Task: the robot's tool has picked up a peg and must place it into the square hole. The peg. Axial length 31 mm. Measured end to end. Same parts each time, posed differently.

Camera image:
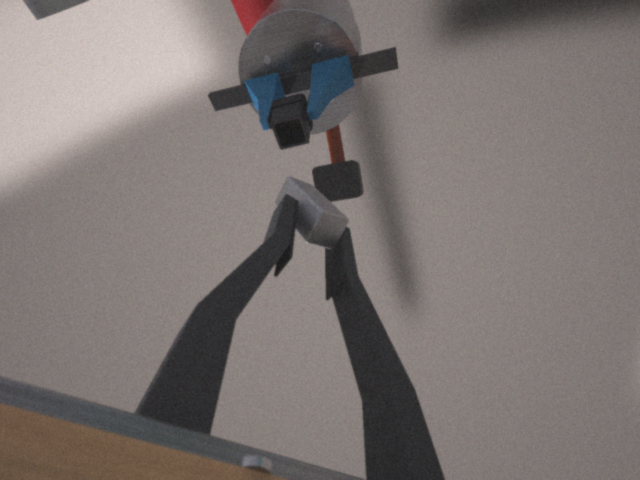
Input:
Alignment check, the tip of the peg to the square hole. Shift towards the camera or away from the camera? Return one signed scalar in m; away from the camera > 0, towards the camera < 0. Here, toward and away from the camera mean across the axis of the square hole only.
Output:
0.0022
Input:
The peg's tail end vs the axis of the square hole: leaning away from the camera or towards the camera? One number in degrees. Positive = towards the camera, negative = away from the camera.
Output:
12.1

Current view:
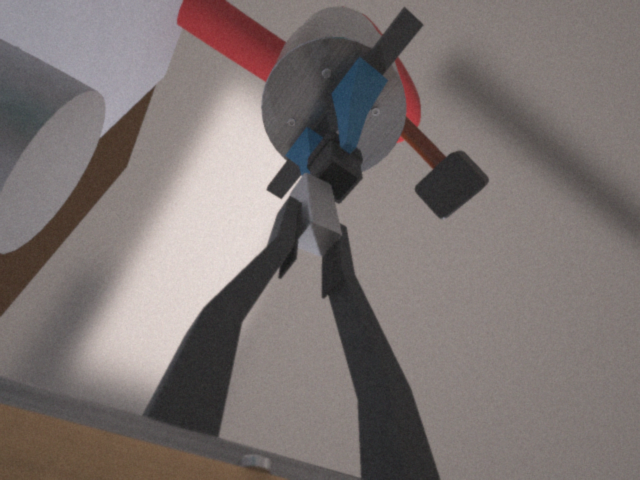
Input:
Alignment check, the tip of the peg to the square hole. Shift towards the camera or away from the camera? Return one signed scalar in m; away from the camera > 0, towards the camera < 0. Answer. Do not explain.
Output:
-0.0008
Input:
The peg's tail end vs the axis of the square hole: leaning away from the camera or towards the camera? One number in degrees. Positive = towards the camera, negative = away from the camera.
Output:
-4.8
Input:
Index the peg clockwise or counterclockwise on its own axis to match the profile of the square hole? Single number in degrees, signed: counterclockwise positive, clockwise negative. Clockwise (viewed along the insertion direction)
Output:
-3.1

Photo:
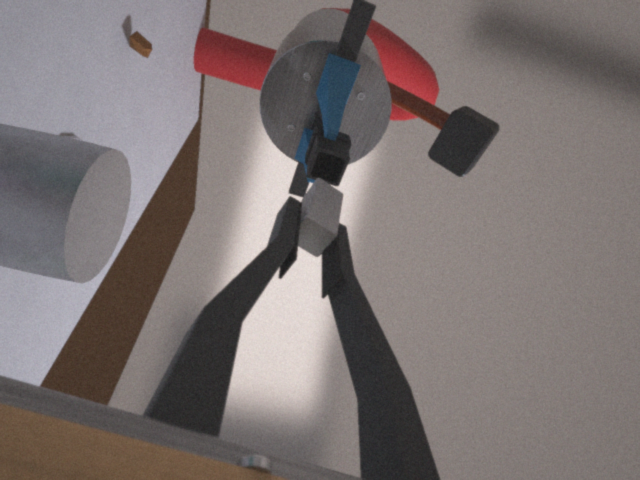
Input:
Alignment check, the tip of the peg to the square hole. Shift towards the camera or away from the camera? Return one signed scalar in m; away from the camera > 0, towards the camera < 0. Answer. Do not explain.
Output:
0.0006
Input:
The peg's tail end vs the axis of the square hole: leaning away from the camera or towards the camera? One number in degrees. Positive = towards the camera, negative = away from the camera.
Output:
3.3
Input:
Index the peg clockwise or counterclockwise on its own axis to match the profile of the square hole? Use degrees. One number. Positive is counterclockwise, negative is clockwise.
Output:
14.1

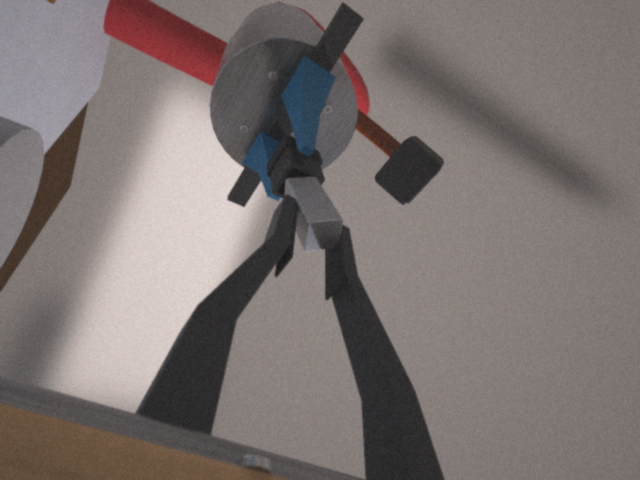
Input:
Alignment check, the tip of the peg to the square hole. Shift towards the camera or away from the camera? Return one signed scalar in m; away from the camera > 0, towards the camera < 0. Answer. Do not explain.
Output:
-0.0001
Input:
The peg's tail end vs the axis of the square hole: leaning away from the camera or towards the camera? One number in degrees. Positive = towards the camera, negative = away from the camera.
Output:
-2.3
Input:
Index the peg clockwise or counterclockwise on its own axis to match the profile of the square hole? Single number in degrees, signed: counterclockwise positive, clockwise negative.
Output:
-26.4

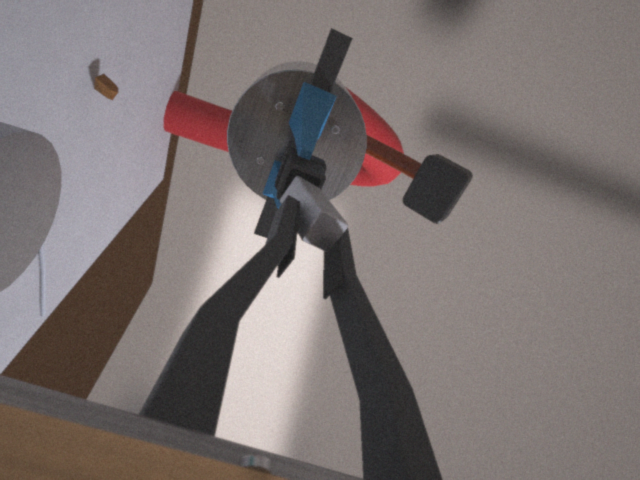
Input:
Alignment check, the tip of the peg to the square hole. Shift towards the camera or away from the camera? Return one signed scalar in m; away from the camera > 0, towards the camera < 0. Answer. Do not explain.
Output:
-0.0016
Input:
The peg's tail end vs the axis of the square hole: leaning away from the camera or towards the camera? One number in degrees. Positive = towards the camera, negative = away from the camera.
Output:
-8.1
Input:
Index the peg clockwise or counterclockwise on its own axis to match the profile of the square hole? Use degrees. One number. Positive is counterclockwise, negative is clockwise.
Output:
13.5

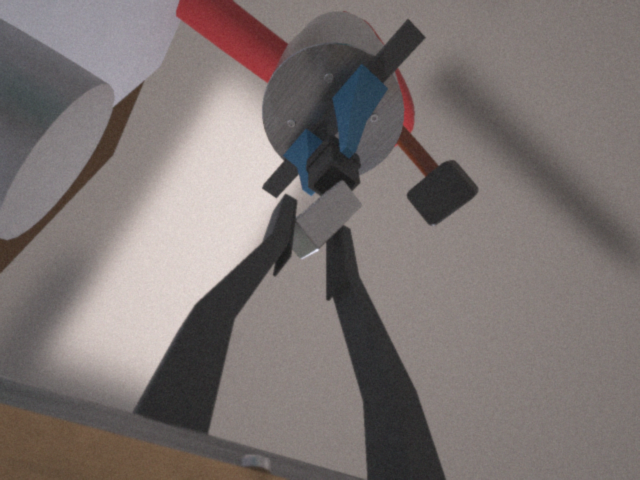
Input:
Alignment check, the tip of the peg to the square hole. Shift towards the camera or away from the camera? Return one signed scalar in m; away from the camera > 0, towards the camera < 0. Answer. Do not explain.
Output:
0.0001
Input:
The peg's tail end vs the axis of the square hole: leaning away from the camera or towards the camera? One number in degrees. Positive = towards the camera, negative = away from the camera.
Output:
-2.0
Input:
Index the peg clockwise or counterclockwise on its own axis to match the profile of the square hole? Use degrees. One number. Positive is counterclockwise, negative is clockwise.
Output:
2.3

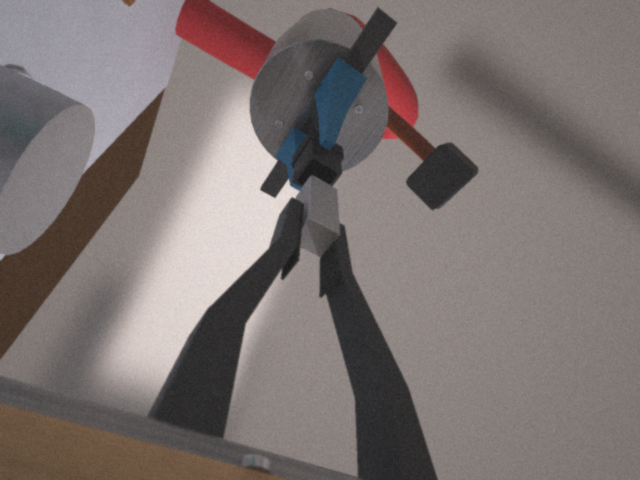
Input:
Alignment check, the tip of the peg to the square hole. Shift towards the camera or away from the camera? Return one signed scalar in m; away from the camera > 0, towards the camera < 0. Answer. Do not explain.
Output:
0.0000
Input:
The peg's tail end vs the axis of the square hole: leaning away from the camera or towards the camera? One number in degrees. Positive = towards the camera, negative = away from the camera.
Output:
0.0
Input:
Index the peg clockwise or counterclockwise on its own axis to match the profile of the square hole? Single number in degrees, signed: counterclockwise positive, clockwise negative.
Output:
0.0
